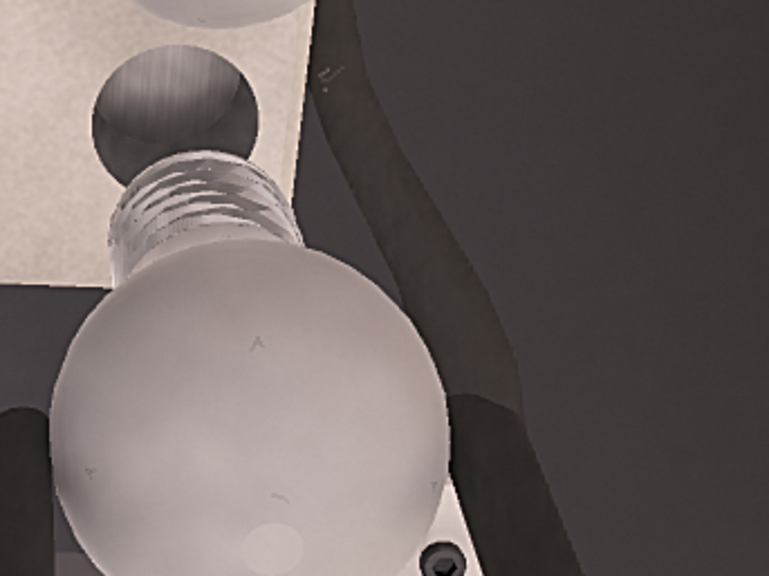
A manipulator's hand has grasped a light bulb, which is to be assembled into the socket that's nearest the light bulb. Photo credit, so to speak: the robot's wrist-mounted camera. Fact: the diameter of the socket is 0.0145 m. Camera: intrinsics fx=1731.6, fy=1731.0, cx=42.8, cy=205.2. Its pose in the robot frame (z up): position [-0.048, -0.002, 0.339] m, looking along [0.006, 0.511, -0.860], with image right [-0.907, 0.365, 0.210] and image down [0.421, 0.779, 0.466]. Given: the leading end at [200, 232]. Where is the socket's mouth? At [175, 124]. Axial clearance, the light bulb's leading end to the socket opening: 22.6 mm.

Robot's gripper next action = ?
It's lined up and straight, so guide it straight in.
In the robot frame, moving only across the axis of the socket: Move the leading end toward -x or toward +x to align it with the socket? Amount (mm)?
0.0 mm
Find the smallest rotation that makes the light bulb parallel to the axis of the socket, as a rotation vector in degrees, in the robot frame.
[0, 0, 0]
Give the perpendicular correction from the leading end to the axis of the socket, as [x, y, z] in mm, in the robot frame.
[0.0, 0.0, 0.0]
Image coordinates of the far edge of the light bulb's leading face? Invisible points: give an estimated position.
[218, 311]
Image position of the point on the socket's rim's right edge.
[257, 105]
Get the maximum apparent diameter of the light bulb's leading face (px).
181
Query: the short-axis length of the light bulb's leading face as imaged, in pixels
163
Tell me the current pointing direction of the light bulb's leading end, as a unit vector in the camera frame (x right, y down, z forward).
[-0.01, -0.40, 0.92]
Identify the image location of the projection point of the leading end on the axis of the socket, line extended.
[200, 232]
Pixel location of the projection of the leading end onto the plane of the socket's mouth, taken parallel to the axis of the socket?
[175, 124]
